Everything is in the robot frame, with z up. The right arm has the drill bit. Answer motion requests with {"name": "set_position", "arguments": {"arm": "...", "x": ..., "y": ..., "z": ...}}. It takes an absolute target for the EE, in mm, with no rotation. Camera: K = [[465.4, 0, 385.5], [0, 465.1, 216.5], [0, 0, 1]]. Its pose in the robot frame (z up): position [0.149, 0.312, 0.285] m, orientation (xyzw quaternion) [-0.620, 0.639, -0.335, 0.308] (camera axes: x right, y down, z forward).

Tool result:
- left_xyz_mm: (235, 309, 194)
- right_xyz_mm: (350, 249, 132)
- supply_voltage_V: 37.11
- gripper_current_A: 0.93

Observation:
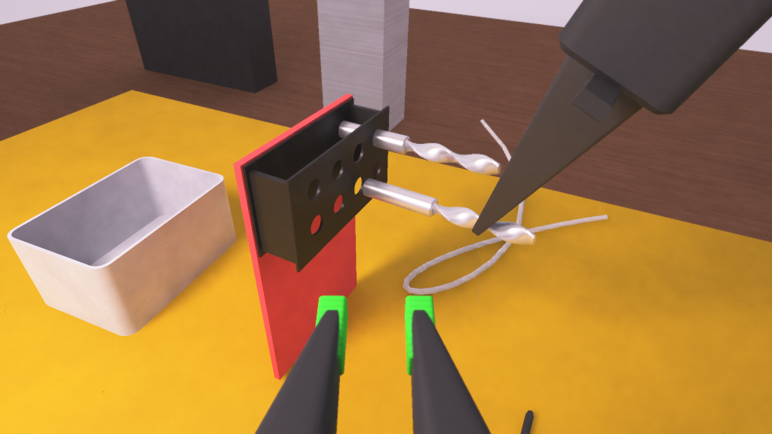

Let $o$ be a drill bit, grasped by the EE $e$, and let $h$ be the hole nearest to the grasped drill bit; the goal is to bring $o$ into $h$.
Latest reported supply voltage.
37.11 V
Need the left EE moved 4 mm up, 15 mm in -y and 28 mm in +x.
{"name": "set_position", "arguments": {"arm": "left", "x": 263, "y": 294, "z": 198}}
